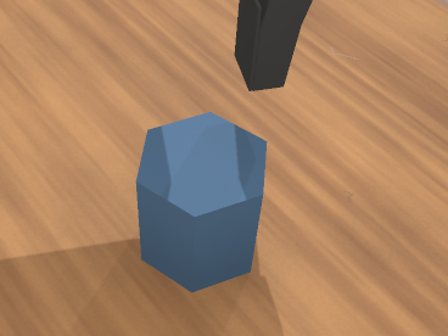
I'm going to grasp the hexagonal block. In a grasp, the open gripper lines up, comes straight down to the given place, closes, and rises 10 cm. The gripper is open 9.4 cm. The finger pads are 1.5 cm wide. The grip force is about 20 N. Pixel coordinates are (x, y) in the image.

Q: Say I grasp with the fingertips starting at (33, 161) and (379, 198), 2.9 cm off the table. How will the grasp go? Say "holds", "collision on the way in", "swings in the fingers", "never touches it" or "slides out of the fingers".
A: holds
